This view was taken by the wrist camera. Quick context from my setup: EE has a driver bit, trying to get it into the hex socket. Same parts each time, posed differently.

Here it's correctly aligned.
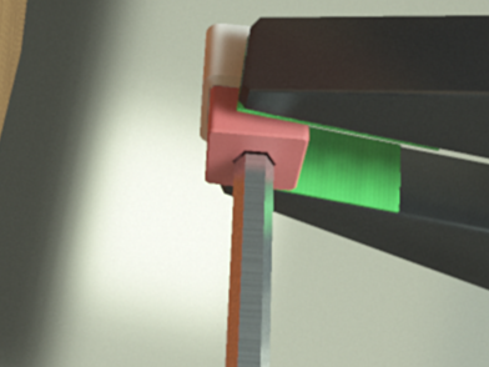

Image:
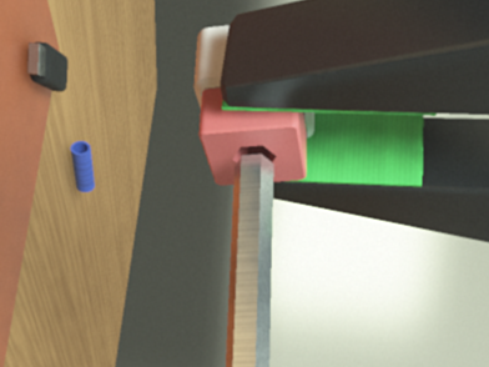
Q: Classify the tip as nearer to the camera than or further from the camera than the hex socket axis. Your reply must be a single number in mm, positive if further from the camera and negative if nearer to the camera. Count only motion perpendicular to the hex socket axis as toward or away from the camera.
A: 0.0

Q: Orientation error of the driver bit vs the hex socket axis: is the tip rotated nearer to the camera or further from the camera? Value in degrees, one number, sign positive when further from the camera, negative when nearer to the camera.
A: 0

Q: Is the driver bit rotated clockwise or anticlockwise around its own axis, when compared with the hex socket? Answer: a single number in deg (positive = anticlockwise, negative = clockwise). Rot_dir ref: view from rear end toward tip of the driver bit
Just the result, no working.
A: 0

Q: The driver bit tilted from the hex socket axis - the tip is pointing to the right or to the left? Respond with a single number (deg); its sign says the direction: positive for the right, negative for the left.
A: 0
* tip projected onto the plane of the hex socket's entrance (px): x=254, y=158
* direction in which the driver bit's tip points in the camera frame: [0.03, -0.92, 0.40]
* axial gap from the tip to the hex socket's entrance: 1.2 mm

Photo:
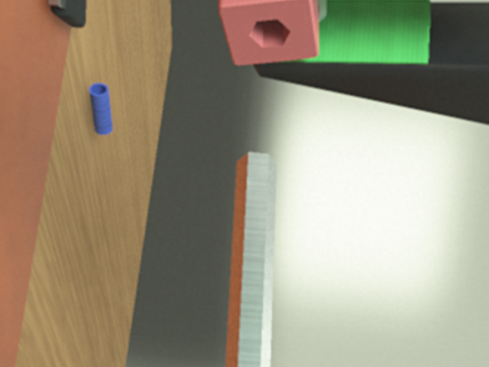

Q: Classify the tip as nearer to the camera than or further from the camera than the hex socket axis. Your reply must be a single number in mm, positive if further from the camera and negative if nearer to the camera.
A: 0.7

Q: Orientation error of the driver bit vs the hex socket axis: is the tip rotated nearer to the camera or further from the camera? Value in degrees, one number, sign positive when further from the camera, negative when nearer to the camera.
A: 1

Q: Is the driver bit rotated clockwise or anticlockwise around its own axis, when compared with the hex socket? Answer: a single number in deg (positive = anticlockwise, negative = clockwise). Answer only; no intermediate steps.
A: -16

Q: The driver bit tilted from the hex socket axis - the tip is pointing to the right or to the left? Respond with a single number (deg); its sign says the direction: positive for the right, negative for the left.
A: 0
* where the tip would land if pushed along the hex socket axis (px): x=262, y=36
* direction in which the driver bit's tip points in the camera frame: [0.05, -0.92, 0.38]
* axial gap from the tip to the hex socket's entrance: 29.0 mm

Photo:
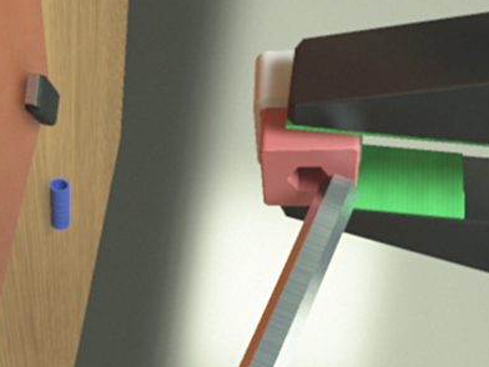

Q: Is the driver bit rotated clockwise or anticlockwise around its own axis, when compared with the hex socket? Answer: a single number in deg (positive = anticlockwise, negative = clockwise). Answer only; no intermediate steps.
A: -9

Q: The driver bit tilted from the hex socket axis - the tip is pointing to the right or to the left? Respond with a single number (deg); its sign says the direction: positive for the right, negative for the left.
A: 20
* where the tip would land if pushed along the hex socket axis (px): x=341, y=179
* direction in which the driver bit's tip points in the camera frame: [0.38, -0.83, 0.42]
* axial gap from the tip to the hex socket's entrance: 1.5 mm

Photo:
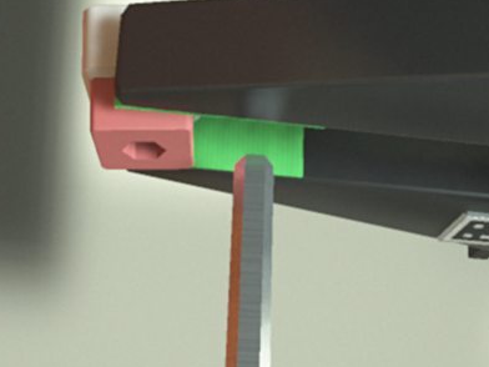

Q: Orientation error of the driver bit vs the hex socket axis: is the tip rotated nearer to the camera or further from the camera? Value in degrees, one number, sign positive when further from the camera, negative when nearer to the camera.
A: 10

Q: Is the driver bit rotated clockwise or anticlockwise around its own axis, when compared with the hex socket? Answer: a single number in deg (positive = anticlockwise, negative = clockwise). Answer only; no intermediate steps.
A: -1

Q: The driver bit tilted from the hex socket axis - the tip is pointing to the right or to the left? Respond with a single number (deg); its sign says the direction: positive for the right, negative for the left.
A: 4
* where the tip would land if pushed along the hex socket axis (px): x=253, y=149
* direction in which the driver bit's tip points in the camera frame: [0.03, -0.92, 0.40]
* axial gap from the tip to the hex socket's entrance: 2.8 mm

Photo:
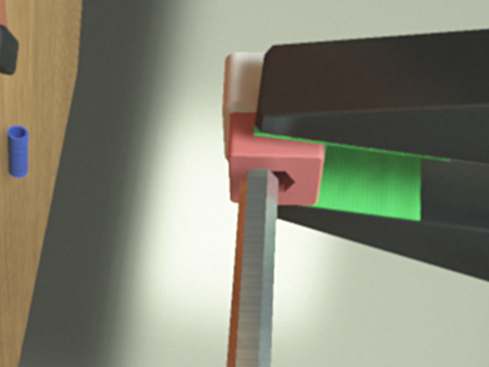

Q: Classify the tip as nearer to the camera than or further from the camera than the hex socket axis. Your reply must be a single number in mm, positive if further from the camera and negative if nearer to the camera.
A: -3.0

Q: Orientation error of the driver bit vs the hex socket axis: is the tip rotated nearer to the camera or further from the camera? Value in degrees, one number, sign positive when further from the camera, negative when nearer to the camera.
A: 6

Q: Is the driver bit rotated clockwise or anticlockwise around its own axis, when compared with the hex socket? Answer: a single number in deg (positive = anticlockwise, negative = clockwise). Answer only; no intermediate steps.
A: 3

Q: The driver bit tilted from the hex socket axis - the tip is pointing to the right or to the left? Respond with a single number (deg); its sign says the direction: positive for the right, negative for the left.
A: 1
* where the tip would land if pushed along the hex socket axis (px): x=259, y=172
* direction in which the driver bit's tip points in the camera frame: [0.05, -0.87, 0.49]
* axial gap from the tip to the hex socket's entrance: 1.3 mm

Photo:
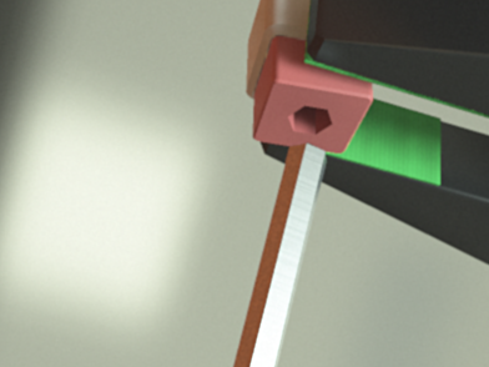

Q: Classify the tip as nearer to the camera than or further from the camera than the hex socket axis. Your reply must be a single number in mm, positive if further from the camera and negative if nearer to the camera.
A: 1.3

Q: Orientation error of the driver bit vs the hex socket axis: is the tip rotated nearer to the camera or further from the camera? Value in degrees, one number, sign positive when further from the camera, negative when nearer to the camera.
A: -8

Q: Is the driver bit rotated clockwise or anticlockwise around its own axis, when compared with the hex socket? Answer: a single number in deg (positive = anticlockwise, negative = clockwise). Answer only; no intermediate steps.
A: -10

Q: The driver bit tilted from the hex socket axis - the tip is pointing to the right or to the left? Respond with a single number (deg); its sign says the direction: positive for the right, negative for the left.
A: 13
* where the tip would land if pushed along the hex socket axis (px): x=308, y=125
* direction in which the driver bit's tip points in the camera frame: [0.24, -0.94, 0.25]
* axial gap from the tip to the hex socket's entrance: 5.7 mm

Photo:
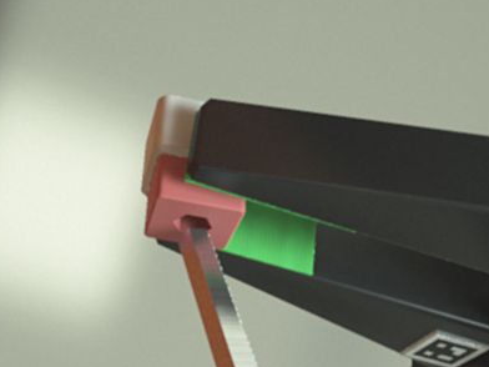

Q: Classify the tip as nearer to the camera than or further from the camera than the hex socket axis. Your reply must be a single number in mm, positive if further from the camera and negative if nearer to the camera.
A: 2.7

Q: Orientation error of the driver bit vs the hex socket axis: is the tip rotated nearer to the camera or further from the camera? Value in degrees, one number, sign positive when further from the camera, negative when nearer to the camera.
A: 29

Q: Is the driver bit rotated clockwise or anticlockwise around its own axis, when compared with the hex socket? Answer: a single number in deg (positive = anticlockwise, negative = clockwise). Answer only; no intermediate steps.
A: 1

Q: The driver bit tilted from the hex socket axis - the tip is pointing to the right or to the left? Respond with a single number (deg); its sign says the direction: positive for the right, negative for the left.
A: -12
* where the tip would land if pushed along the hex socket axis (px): x=195, y=231
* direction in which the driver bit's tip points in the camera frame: [-0.22, -0.61, 0.76]
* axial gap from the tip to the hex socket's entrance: 2.1 mm
